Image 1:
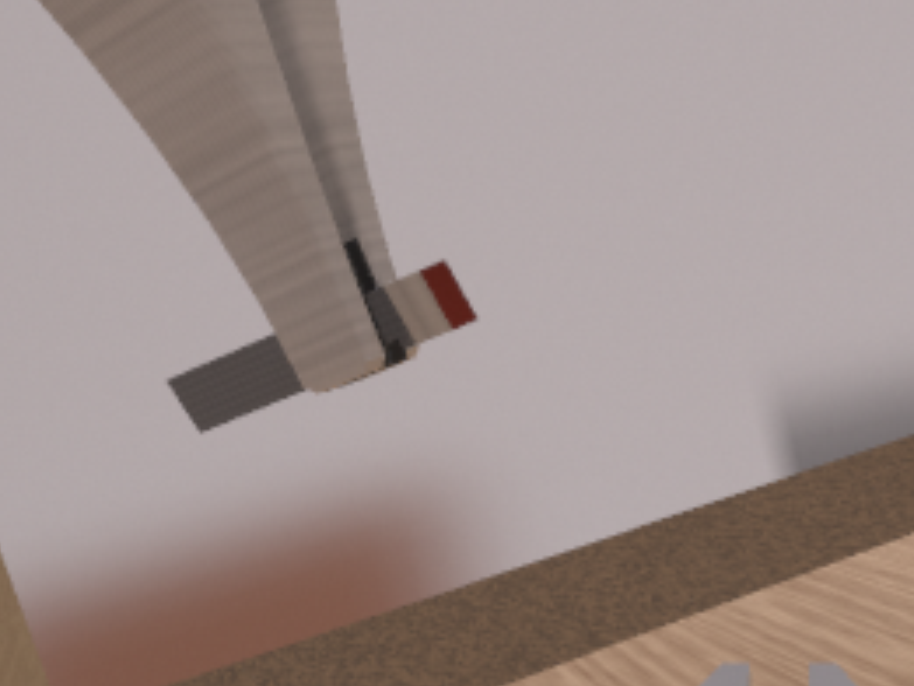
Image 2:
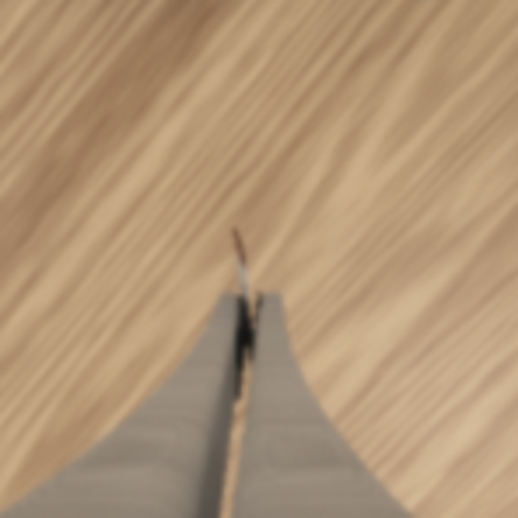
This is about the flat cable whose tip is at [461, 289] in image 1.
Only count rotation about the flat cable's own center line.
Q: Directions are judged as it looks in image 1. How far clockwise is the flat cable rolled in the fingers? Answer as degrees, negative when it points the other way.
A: -13

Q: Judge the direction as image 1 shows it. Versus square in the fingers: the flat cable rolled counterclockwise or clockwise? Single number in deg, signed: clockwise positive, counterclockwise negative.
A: -13
